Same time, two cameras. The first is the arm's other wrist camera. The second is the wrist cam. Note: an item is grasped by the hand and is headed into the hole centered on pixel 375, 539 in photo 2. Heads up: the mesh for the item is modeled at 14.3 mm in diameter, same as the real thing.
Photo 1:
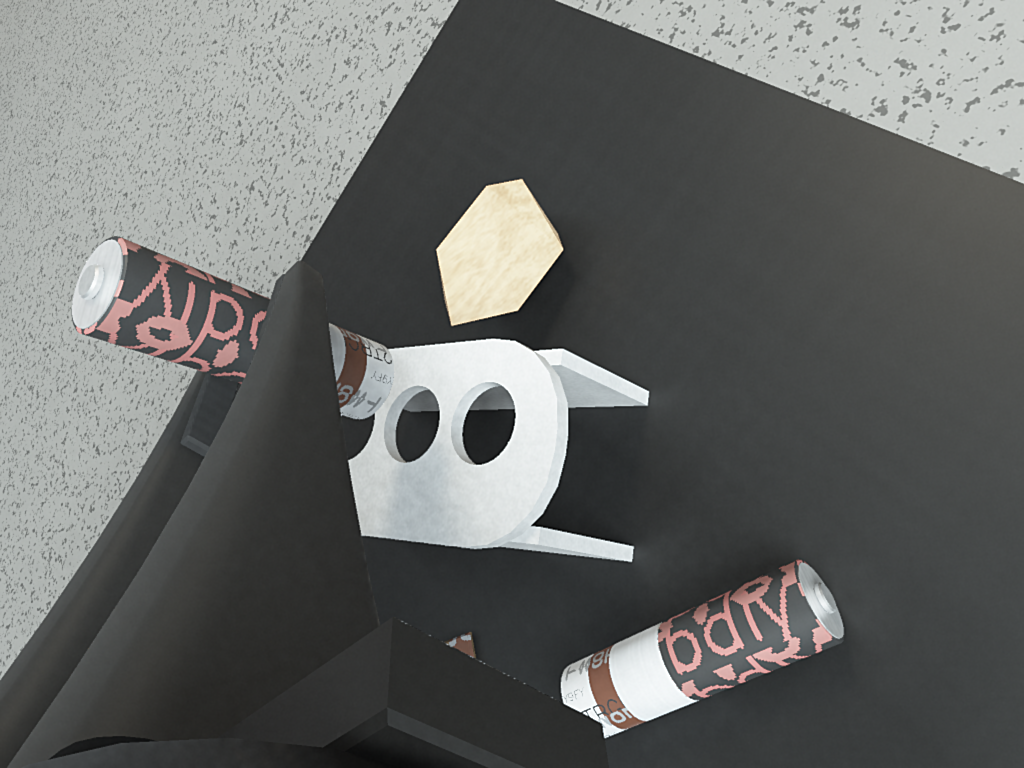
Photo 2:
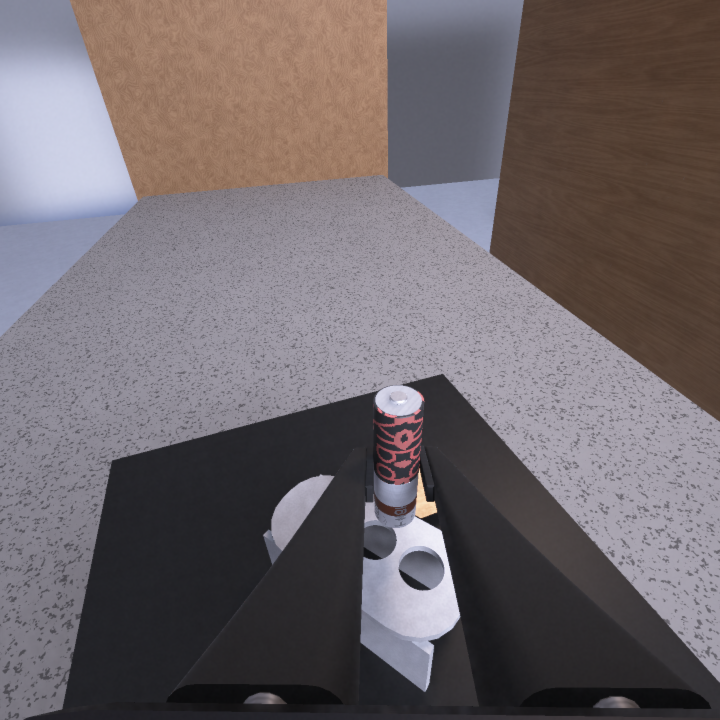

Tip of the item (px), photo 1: (368, 381)
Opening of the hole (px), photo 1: (411, 423)
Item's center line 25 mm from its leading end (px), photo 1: (251, 339)
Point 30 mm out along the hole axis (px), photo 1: (288, 386)
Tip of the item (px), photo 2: (394, 510)
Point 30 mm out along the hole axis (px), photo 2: (373, 487)
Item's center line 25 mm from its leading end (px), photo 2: (396, 461)
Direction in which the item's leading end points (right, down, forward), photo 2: [0.03, 0.82, 0.57]
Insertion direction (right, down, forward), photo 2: [0.05, 0.82, 0.57]
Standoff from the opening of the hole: 17.8 mm
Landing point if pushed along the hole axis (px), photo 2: (394, 539)
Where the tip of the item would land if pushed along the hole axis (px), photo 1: (435, 404)
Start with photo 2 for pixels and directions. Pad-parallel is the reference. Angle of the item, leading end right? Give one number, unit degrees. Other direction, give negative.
-1.0
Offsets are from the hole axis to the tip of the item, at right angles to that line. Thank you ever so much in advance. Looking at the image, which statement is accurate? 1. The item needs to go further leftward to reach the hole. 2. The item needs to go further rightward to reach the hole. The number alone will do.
1
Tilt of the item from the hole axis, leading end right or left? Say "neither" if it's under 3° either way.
neither
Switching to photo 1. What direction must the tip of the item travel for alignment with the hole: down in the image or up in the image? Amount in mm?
5.2 mm down
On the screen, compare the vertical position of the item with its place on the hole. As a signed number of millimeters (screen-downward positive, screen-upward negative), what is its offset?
-5.2 mm
